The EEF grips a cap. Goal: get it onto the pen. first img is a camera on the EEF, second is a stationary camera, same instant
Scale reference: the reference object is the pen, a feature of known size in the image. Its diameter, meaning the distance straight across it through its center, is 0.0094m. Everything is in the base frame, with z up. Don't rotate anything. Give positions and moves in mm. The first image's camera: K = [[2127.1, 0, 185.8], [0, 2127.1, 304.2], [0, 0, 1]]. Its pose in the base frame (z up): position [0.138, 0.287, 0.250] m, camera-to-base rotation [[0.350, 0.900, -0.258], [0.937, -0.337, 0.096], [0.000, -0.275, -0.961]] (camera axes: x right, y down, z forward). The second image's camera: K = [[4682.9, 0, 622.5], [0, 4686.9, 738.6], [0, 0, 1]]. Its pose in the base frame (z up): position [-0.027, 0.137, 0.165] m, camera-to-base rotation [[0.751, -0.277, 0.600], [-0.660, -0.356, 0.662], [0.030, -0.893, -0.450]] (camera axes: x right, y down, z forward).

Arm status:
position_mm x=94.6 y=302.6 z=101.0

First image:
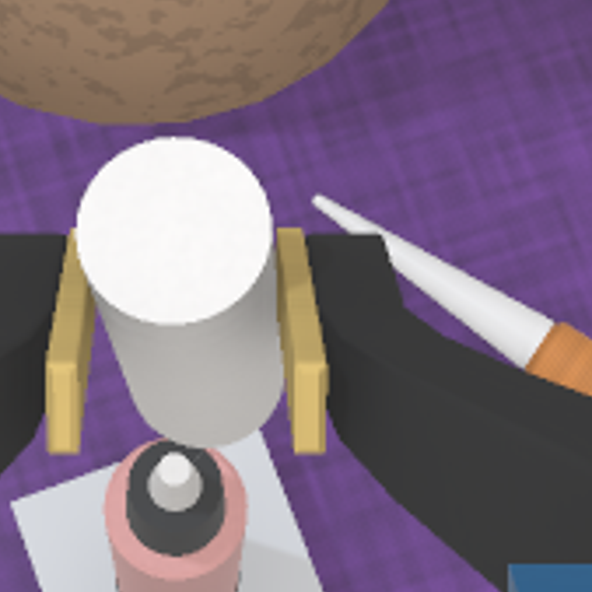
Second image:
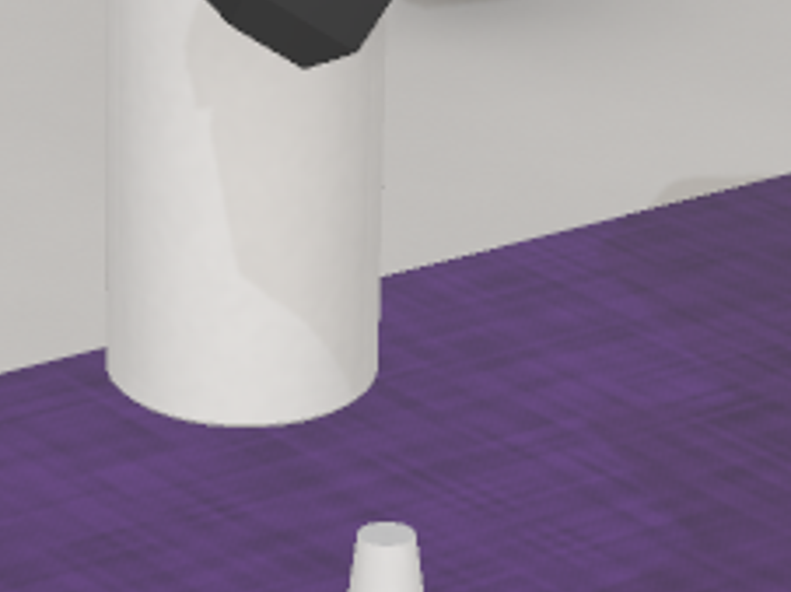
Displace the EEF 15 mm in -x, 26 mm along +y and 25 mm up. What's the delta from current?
x=-15.0 y=26.0 z=25.0
